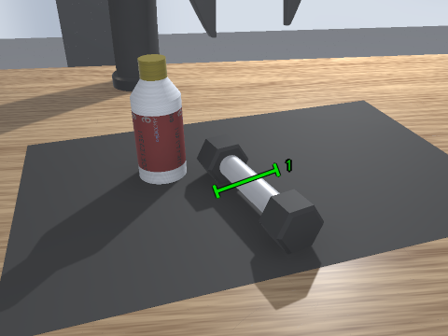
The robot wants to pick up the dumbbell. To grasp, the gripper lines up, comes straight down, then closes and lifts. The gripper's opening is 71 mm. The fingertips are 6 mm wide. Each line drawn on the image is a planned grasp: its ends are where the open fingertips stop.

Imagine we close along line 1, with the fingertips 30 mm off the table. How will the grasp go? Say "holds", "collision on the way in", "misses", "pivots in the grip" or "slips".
slips
